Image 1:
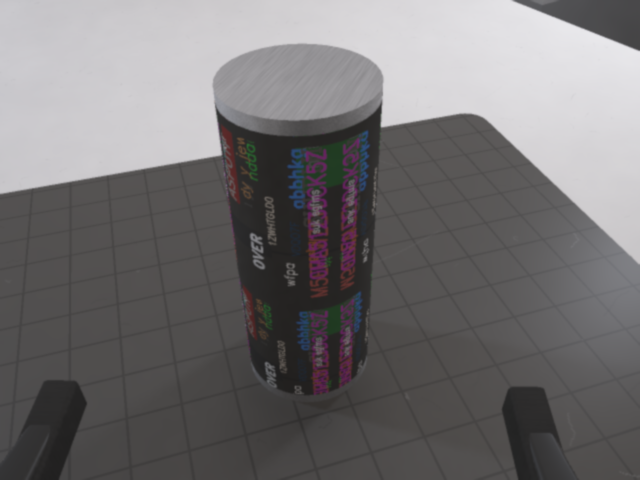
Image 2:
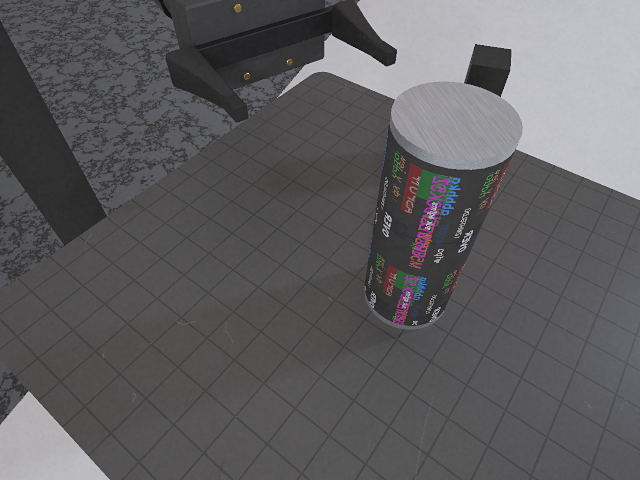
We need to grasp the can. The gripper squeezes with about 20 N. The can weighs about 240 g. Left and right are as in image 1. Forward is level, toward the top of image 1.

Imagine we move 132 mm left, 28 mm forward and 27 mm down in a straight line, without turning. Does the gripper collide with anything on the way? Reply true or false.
true
